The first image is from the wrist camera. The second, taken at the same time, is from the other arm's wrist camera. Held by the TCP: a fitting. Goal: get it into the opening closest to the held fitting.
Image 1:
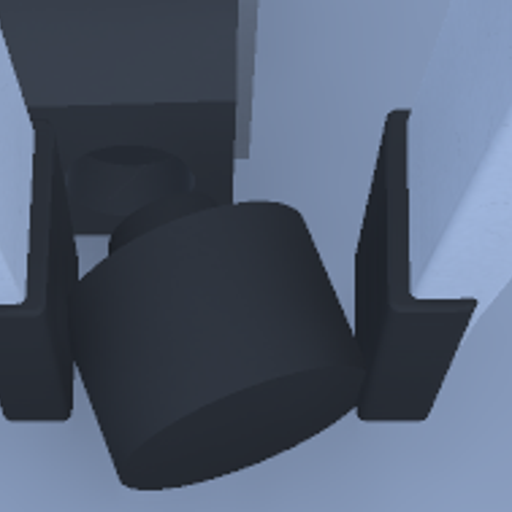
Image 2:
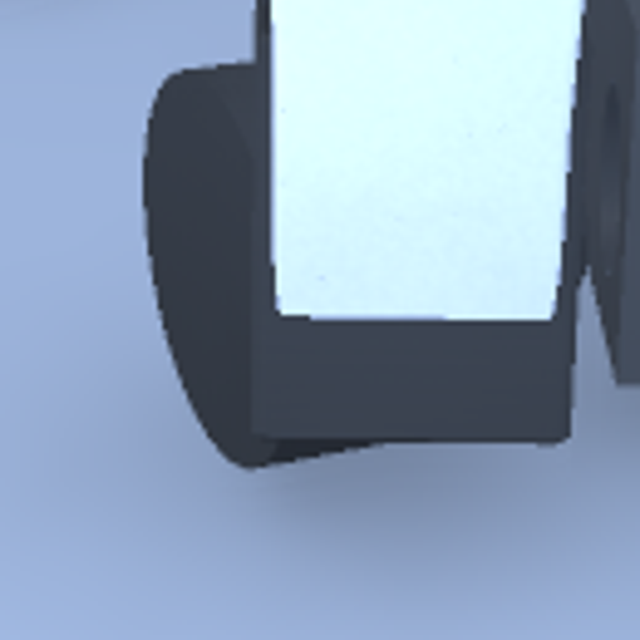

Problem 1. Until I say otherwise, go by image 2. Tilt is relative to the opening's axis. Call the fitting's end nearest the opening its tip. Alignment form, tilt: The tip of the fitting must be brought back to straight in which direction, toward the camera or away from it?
The tip must be brought back 19° toward the camera.
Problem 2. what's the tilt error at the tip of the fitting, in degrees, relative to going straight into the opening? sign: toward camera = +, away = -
-19°
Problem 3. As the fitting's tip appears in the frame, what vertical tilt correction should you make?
Tip tilted down
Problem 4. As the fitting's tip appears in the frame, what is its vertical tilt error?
Tip tilted up
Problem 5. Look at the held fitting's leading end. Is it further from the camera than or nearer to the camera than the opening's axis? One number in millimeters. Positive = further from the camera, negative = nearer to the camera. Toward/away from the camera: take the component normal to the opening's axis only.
-3.5
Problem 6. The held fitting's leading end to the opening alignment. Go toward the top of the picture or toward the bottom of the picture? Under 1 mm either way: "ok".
Up
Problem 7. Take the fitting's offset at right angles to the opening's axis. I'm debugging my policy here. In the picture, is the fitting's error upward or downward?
Downward
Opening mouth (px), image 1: [128, 182]
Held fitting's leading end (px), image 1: [161, 226]
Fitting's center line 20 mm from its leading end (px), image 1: [215, 360]
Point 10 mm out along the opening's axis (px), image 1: [126, 251]
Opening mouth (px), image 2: [610, 178]
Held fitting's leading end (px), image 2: [550, 215]
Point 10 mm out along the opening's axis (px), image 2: [494, 175]
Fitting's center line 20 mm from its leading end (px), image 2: [331, 251]
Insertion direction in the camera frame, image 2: [1.00, 0.01, 0.09]
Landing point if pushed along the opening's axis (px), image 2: [613, 216]
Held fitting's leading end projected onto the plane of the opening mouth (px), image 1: [162, 189]
